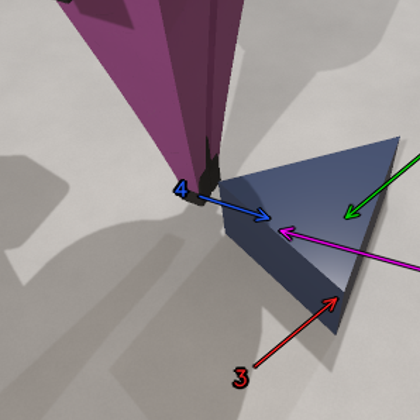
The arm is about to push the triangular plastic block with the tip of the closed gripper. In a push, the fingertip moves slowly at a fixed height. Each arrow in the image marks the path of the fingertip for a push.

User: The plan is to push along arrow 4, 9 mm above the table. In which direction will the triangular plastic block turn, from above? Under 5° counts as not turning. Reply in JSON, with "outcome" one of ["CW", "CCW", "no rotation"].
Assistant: {"outcome": "CCW"}
